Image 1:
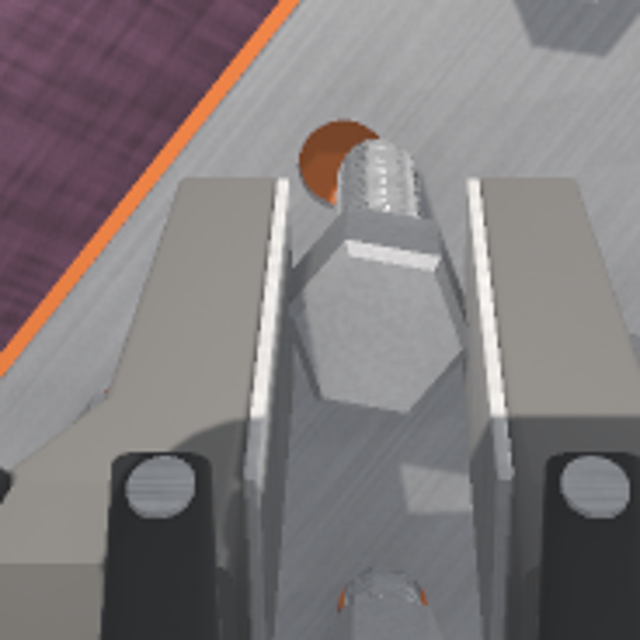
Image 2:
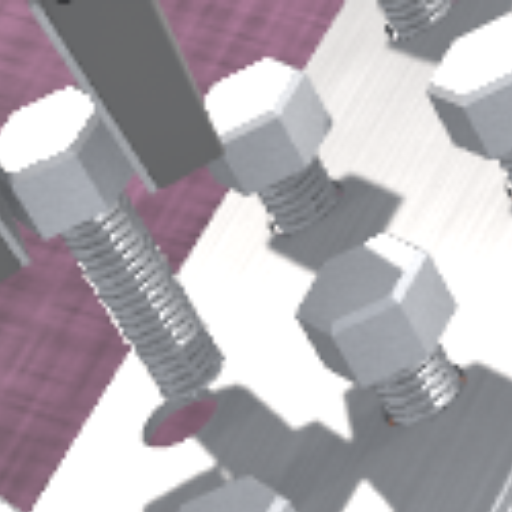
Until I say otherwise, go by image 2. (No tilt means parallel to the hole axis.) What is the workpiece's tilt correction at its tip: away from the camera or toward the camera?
The tip needs 2° toward the camera.
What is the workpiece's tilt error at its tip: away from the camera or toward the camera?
The tip is off by 2° away from the camera.
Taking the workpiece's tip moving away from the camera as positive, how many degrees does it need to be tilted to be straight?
-2°
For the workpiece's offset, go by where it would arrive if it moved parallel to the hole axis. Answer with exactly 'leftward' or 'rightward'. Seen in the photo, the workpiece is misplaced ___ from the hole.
rightward
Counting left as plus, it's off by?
-4.4 mm
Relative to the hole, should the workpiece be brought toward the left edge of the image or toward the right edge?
It should be brought toward the left edge.
